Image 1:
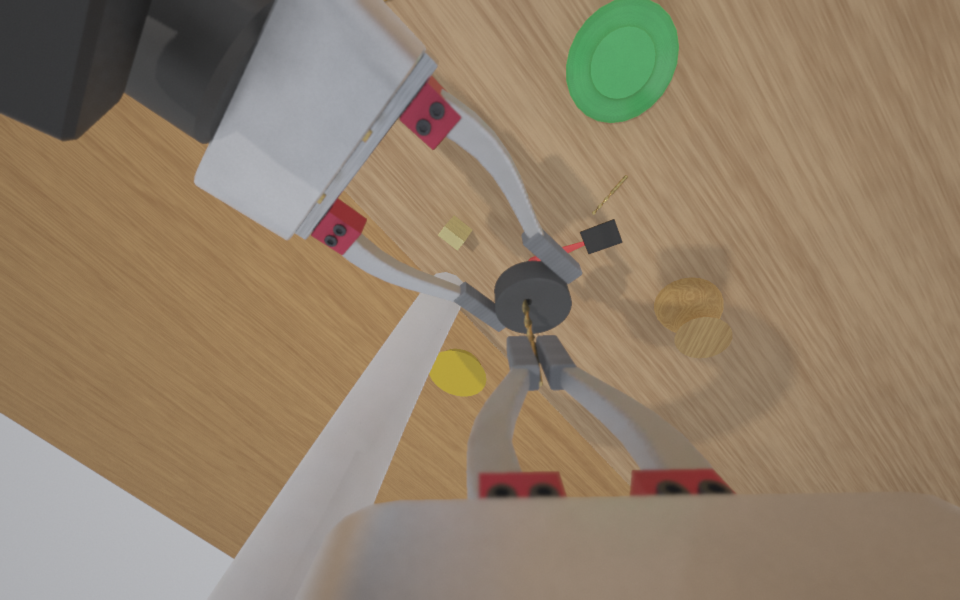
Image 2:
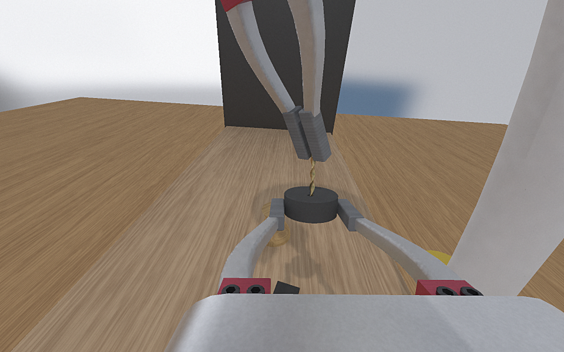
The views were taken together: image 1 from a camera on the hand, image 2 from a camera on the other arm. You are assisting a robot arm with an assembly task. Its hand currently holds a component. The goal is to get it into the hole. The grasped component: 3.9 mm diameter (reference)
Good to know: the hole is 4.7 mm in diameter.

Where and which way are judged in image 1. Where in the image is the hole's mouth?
[527, 302]
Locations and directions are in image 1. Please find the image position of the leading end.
[525, 302]
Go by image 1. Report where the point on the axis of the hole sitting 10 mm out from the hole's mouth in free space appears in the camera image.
[529, 315]
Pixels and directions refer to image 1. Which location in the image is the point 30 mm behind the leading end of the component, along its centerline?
[532, 345]
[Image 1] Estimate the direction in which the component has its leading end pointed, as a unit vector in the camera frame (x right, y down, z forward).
[-0.02, -0.68, 0.73]
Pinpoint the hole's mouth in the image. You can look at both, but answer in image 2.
[310, 195]
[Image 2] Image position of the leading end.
[311, 195]
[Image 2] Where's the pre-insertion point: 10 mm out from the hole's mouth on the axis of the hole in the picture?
[310, 182]
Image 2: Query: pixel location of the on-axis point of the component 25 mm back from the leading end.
[313, 162]
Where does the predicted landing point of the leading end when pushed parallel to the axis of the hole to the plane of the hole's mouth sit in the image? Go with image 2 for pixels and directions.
[311, 195]
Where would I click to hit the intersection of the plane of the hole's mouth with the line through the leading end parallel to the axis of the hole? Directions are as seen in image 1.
[525, 301]
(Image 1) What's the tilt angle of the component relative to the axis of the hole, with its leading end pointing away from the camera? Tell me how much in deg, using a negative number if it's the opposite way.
-1
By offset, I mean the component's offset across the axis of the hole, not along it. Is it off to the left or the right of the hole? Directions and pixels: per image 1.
left
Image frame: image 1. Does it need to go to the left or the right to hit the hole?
right
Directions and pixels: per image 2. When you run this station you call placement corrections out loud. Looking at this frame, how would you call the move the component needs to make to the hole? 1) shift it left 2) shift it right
1
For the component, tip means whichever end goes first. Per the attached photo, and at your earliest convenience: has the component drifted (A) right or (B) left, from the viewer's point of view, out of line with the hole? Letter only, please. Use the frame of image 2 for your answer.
A
